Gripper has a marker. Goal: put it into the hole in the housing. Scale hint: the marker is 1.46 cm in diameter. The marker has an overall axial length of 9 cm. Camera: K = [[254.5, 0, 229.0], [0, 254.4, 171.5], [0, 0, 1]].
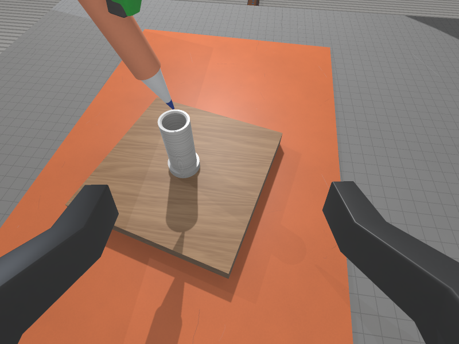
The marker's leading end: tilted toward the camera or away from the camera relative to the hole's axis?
Away
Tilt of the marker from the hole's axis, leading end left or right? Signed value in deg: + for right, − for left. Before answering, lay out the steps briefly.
Leading end at (173, 108)
50 mm back along its center line: (122, 31)
If it were straight, that would be at (152, 19)
The difference has a component of 32.7 px left
At about 2.39 px/mm, that's 32.7 / 2.39 = 13.7 mm
Its top leans asin(13.7 / 50) = 16° that way, so its leading end points right
So: 16
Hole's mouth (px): (173, 120)
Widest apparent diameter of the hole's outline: 25 px
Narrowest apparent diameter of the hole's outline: 17 px
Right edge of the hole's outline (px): (185, 118)
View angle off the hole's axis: 47 deg
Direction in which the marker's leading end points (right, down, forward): [0.24, 0.44, 0.86]
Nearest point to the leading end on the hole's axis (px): (170, 108)
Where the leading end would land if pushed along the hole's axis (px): (176, 120)
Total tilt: 16 deg
